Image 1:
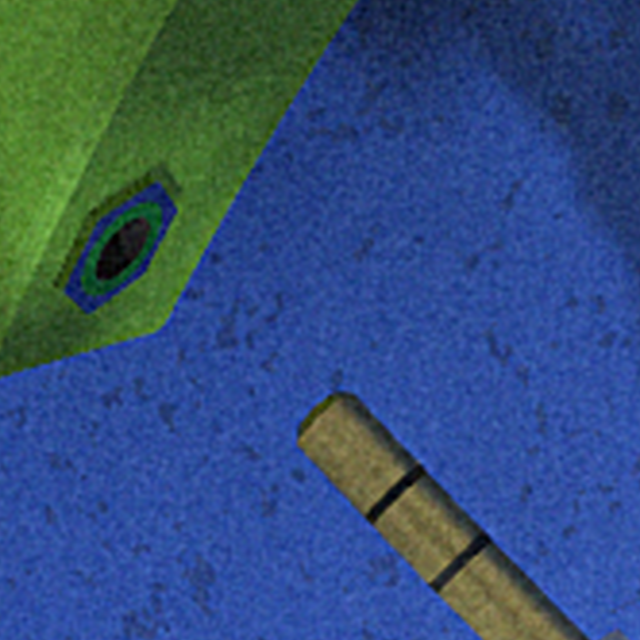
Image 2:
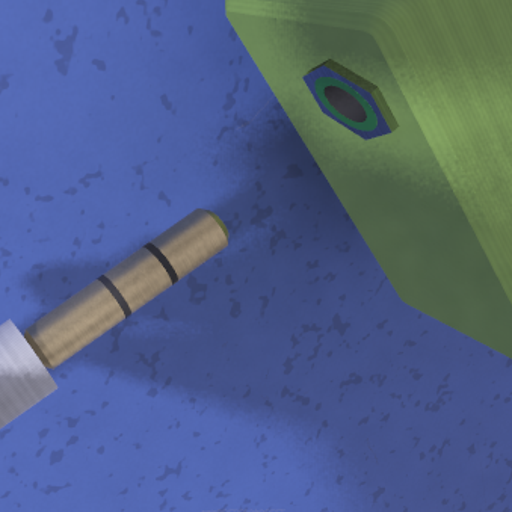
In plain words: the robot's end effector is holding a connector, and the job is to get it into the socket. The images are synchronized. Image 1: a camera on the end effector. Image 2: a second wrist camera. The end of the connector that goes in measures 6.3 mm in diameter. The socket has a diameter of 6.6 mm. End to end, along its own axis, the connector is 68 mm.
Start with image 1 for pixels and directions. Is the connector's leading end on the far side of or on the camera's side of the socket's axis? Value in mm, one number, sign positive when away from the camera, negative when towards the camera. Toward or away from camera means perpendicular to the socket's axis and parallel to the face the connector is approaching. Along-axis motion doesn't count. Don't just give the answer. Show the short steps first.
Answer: Image 1: tip at (317, 410), socket at (122, 249)
Image 2: tip at (217, 223), socket at (345, 103)
Let g be the gap along the axis, d the offset away from image 1's camera, and s the offset downward in image 1
s ≈ 0.0 mm
In image 1 it looks 20.7 mm out along the axis: 0.9 g + 0.44 d = 20.7
In image 2 it looks -0.1 mm across the axis (down is positive): -0.91 d - 0.41 s = -0.1
Solving: g = 22.9 mm, d = 0.1 mm
=> 0.1
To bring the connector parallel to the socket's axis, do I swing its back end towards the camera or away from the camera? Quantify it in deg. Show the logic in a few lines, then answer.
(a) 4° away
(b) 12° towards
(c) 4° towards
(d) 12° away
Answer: If it were straight, the connector would be seen about 76° from end-on
It's seen about 80° from end-on
Its back end leans 80 - 76 = 4° away from the camera, so its tip points towards the camera
=> c
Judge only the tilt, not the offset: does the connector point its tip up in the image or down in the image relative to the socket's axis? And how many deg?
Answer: 8° up
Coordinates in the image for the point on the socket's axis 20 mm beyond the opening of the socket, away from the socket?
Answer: (289, 388)
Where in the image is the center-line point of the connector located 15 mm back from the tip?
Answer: (443, 544)
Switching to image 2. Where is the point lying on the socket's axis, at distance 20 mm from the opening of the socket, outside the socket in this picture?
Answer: (234, 208)
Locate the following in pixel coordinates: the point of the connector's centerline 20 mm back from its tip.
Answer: (95, 309)
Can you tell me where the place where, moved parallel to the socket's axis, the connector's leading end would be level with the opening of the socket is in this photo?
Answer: (344, 103)
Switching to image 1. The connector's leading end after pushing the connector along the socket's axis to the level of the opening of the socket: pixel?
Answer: (123, 248)
